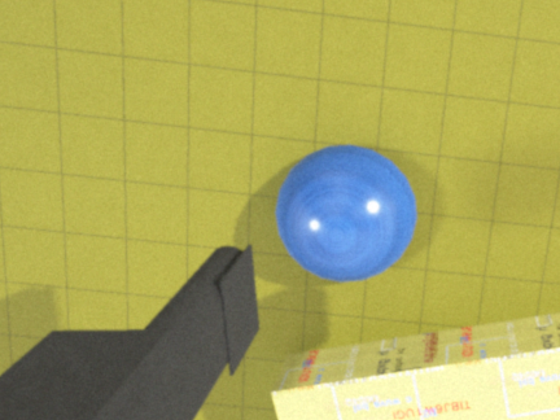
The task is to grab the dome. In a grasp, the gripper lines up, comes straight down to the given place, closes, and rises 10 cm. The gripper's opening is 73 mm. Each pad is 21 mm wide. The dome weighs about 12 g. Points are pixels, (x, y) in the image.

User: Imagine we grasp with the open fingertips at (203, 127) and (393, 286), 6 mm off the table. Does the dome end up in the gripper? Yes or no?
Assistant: Yes
